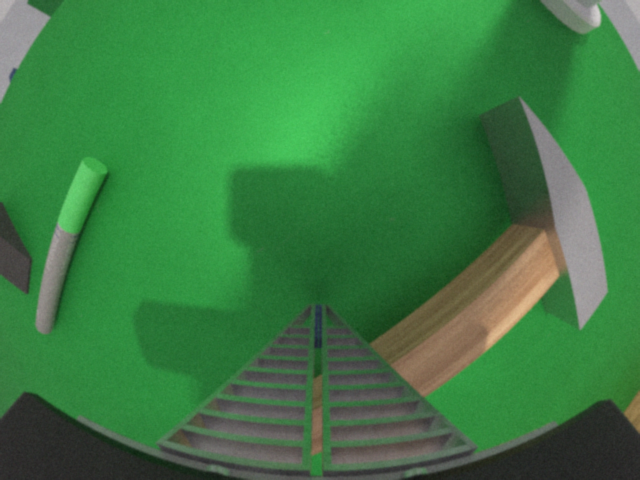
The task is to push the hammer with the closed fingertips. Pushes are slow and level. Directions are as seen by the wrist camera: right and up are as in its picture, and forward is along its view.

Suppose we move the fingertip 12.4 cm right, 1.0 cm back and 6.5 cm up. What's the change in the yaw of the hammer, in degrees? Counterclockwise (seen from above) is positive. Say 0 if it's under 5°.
-42
